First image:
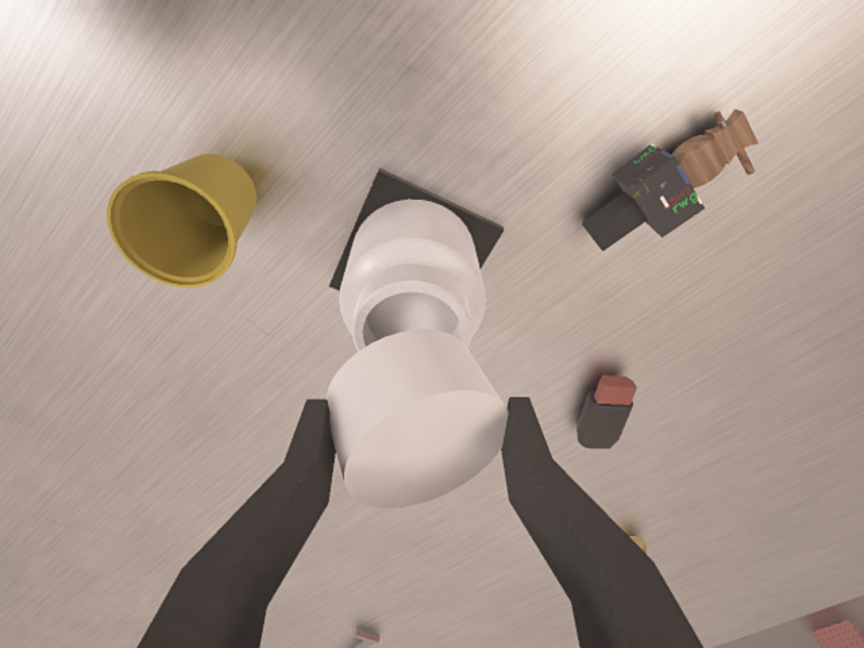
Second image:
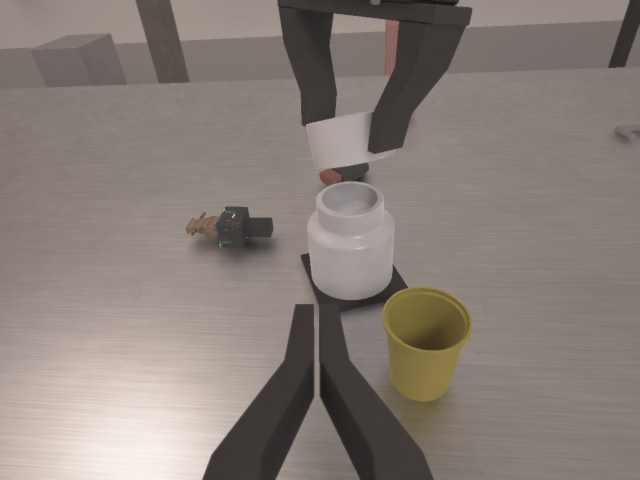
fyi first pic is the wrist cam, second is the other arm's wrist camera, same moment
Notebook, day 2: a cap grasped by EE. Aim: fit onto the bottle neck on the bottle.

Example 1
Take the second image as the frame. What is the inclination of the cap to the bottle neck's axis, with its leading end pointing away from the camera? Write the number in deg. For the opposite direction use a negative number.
-19
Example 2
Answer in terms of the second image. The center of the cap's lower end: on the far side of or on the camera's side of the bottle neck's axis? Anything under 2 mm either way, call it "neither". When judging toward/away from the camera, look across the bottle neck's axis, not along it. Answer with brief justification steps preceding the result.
The second image: leading end at (354, 159), bottle neck at (349, 197)
The first image: leading end at (402, 389), bottle neck at (412, 335)
Let g be the gap along the axis, d the offset away from the second image's camera, and s the offset to the right in the second image
s ≈ 2.9 mm
In the second image it looks 18.2 mm out along the axis: 0.85 g + 0.52 d = 18.2
In the first image it looks -2.3 mm across the axis (right is positive): 0.74 d - 0.67 s = -2.3
Solving: g = 21.7 mm, d = -0.5 mm
Answer: neither
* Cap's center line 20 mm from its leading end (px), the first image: (430, 453)
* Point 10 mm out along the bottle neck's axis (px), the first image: (411, 356)
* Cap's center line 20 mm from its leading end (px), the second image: (347, 116)
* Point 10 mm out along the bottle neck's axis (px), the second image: (349, 180)
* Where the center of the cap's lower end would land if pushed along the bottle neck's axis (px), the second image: (355, 197)
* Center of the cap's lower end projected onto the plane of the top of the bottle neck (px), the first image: (404, 340)
